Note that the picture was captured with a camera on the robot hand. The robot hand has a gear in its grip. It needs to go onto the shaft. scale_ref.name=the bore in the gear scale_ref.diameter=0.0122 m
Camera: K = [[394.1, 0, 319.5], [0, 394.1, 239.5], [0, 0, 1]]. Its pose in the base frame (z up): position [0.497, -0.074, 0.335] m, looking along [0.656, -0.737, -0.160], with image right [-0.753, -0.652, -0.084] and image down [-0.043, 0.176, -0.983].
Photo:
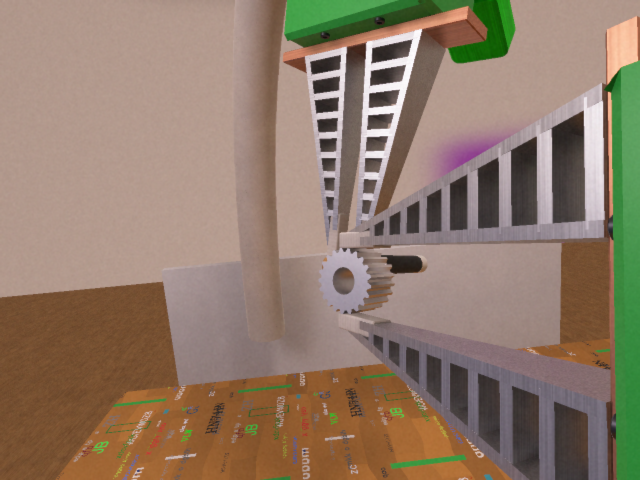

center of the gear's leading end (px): (368, 279)
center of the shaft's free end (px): (327, 266)
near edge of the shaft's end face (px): (333, 265)
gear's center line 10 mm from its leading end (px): (355, 280)
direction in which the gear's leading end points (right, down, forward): [0.66, 0.03, 0.75]
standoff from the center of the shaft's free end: 1.4 mm
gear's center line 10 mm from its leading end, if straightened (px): (355, 280)
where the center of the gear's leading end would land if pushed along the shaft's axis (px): (369, 279)
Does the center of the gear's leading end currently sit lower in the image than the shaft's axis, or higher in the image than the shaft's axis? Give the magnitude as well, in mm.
7.4 mm lower
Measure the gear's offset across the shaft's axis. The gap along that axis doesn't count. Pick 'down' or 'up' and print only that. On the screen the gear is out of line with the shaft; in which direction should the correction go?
up
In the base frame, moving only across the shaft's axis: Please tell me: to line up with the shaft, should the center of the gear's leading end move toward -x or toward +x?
+x
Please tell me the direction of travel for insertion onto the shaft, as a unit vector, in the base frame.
[0.00, -0.98, -0.21]
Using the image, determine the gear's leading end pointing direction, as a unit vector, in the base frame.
[0.00, -0.98, -0.21]
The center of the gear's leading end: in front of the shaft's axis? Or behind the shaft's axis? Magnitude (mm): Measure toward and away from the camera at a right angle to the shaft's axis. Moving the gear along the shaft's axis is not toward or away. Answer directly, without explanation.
26.0 mm in front
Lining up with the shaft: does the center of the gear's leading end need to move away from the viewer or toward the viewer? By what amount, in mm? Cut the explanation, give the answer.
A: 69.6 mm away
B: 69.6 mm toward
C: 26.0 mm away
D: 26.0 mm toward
C
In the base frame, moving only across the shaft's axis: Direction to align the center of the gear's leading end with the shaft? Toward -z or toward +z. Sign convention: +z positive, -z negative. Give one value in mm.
+3.8
